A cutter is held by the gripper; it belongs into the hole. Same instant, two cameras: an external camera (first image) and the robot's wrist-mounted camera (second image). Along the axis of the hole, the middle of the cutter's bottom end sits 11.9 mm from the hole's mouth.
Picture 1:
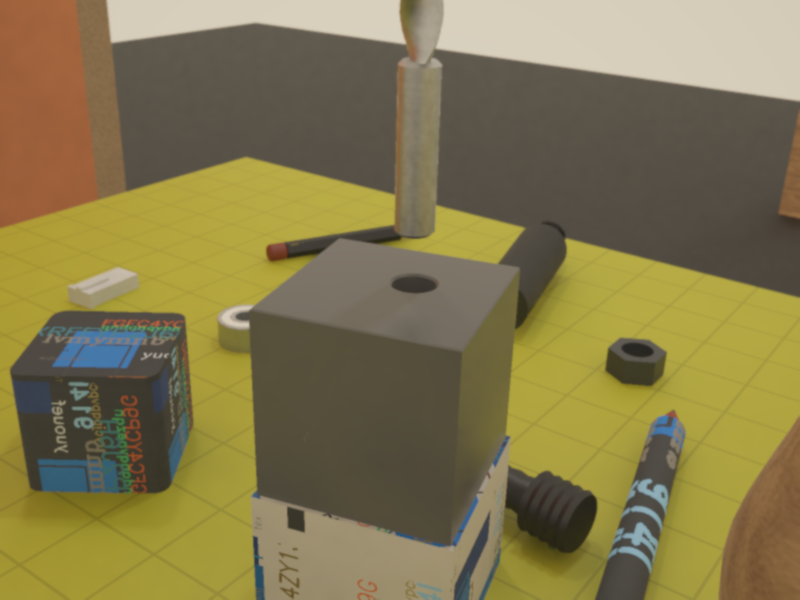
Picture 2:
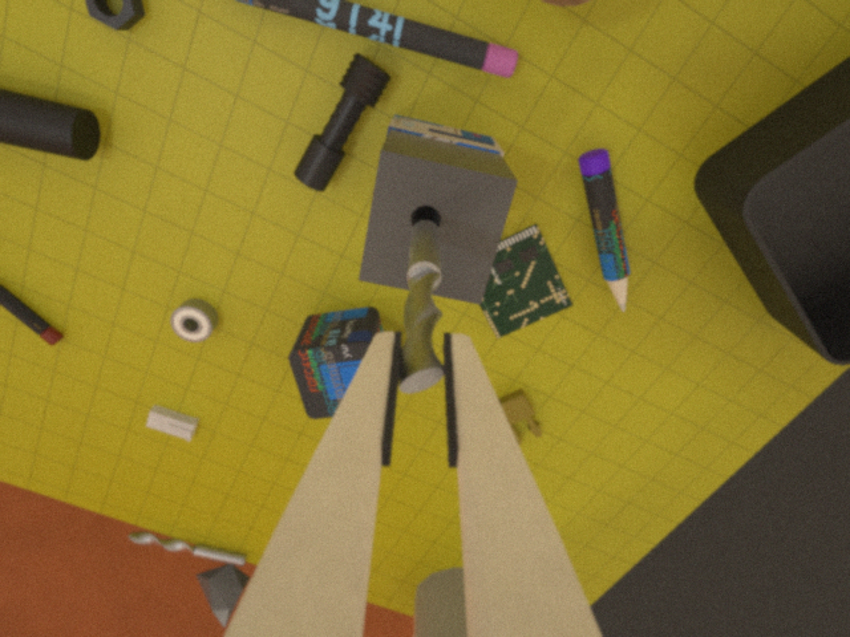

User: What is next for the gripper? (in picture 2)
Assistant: It's lined up and straight, so push it straight in.

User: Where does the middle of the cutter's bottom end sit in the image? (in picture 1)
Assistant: x=414, y=233

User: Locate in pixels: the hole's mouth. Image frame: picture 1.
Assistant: x=414, y=283

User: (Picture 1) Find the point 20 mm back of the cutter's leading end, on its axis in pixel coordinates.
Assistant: x=417, y=144

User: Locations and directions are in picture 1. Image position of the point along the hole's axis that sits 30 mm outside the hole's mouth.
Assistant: x=418, y=153

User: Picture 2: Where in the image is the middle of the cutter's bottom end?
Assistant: x=425, y=232

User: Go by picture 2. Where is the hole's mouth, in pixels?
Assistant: x=426, y=220

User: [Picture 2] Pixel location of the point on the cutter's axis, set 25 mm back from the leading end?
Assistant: x=424, y=261

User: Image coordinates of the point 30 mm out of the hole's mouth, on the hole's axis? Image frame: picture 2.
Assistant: x=425, y=251

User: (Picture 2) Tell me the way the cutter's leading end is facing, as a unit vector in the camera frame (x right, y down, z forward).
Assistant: [0.01, -0.47, 0.88]

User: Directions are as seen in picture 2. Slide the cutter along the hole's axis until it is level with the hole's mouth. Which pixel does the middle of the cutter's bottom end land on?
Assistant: x=425, y=221

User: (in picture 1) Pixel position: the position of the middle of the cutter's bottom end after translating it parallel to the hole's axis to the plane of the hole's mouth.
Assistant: x=412, y=282
